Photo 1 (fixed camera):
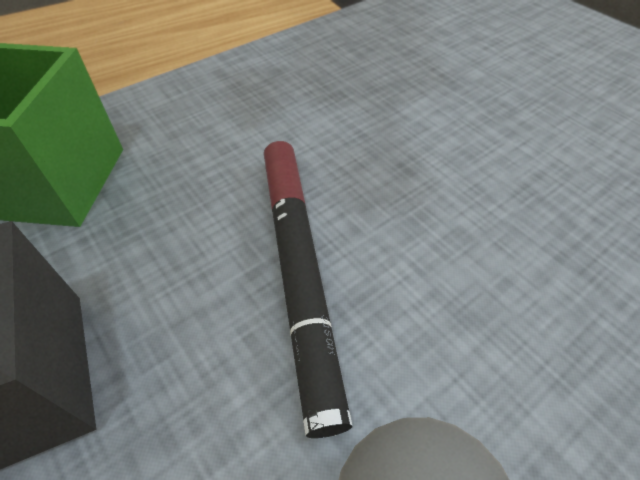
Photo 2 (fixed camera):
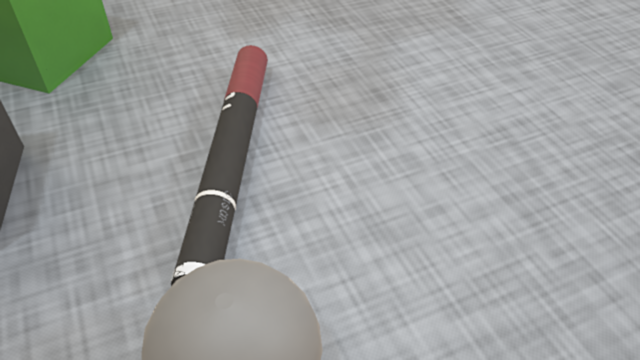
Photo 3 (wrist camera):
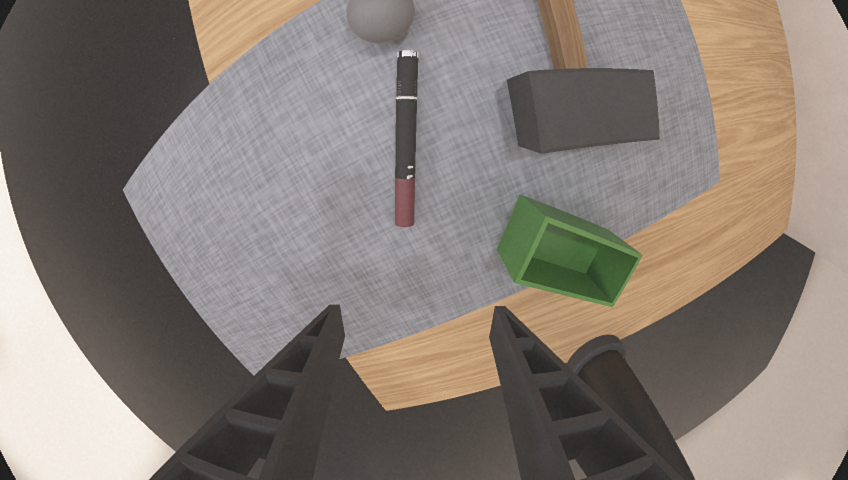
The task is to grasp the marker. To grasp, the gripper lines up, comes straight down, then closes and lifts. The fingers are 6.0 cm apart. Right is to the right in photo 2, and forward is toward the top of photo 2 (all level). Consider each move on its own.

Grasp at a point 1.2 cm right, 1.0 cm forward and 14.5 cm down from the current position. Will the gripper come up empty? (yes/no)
no

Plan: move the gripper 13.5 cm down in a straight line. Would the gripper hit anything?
No

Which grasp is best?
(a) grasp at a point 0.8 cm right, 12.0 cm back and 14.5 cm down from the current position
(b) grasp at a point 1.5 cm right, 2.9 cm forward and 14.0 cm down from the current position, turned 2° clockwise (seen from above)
(a)
